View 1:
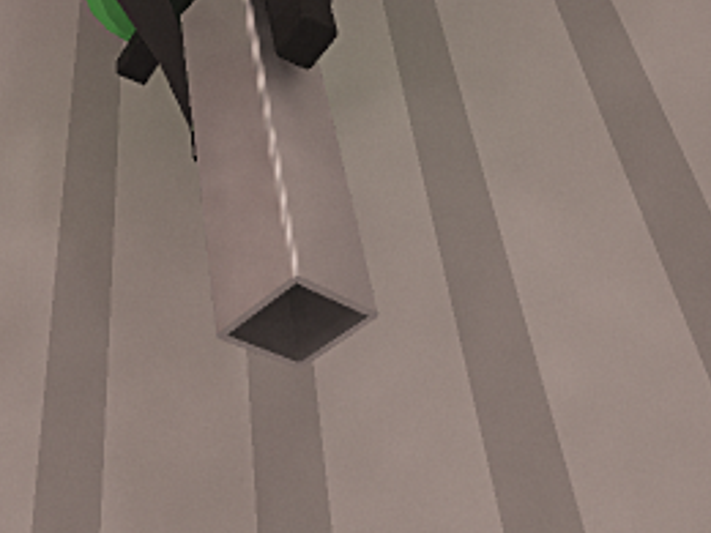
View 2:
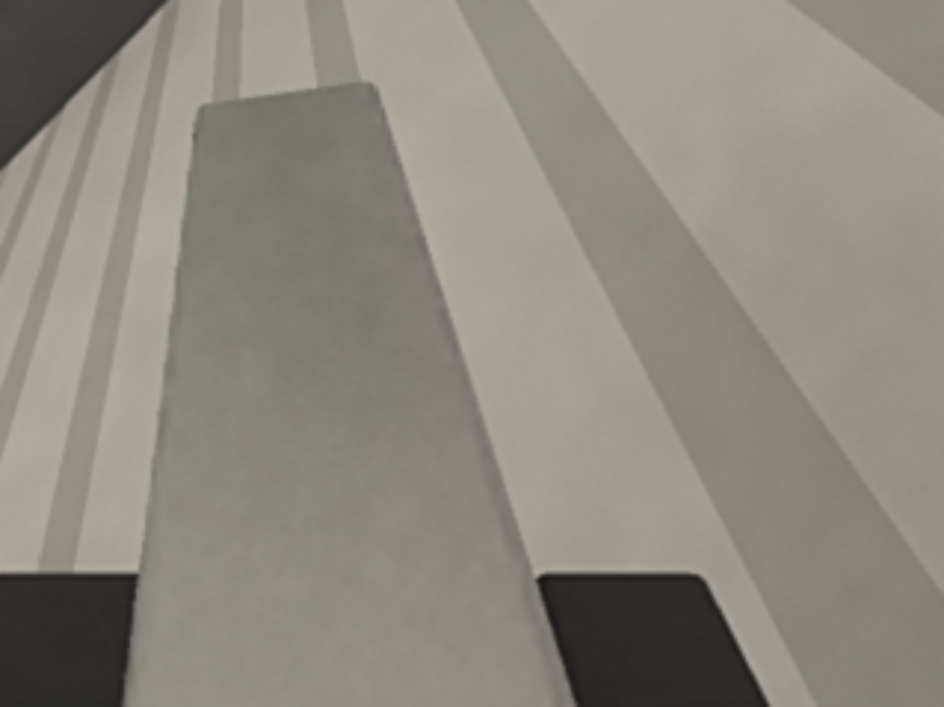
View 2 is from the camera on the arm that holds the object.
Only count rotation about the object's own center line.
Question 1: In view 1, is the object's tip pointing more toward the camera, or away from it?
toward
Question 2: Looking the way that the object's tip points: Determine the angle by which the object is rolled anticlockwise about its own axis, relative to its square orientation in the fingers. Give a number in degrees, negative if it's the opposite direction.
+8.8
